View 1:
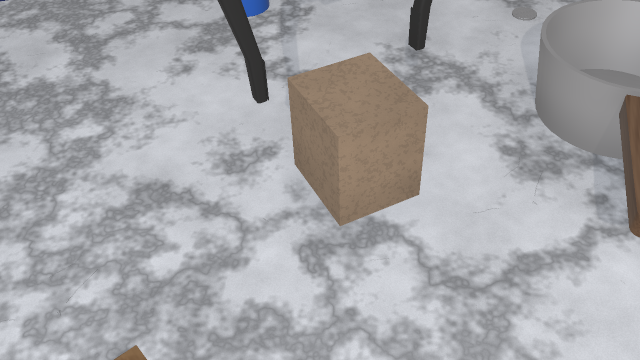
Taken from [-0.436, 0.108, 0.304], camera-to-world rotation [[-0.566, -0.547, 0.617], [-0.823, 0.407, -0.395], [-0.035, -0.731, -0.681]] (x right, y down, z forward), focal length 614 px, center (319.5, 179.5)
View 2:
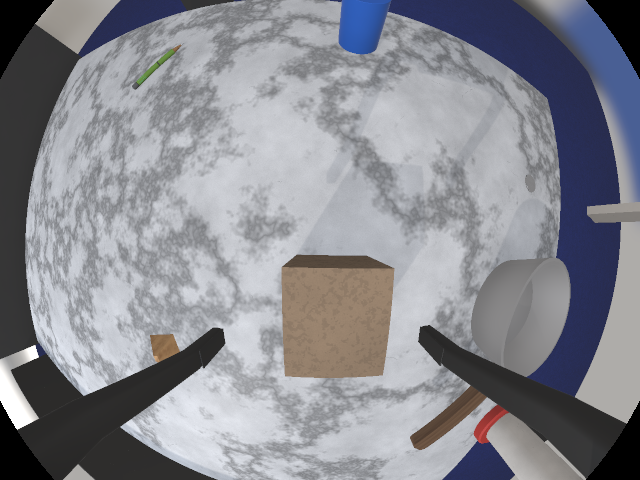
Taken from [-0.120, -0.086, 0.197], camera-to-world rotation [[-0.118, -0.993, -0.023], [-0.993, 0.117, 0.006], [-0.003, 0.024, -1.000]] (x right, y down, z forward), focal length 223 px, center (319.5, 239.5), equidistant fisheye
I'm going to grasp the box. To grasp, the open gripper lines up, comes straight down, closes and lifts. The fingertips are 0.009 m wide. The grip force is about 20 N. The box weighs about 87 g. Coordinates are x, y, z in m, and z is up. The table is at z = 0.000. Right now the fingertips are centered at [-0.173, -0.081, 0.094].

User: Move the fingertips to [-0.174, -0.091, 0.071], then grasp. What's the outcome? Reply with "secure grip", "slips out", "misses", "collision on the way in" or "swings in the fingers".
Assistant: secure grip

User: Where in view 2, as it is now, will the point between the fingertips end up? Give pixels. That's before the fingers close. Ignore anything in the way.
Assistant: [339, 323]

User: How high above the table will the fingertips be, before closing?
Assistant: 0.071 m

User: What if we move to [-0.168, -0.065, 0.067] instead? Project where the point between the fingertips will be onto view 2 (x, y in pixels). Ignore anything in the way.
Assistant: [295, 316]

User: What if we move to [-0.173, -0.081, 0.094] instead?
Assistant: [321, 341]

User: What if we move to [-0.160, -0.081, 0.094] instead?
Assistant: [318, 317]

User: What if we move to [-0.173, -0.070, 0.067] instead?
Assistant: [305, 322]

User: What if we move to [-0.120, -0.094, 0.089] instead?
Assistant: [336, 233]

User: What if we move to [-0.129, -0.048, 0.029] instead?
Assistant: [272, 251]

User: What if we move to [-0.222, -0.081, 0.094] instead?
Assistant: [331, 409]

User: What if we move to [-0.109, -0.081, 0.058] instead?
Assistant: [309, 219]
